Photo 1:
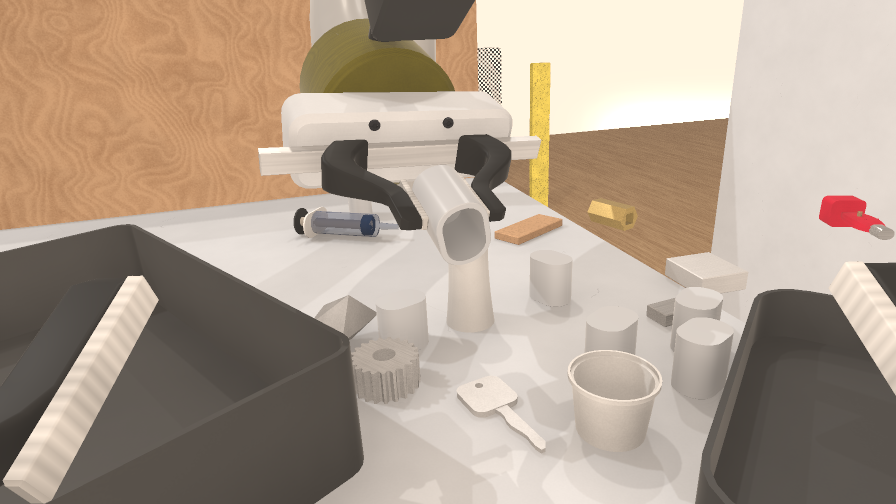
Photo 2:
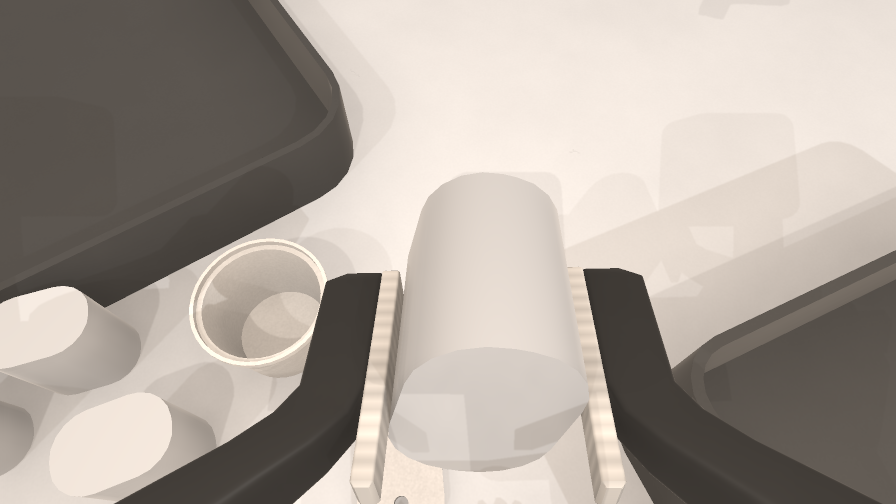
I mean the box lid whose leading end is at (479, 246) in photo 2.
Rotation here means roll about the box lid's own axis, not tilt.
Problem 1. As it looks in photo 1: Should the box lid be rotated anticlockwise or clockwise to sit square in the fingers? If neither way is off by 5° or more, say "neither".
clockwise
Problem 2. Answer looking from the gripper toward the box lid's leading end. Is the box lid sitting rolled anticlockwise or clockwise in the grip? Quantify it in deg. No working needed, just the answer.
clockwise, 17.6°
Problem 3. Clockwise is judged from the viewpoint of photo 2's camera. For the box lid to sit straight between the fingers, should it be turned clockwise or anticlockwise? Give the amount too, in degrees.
anticlockwise, 17.6°
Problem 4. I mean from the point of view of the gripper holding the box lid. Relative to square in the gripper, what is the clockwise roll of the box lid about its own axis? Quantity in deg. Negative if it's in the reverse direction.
17.6
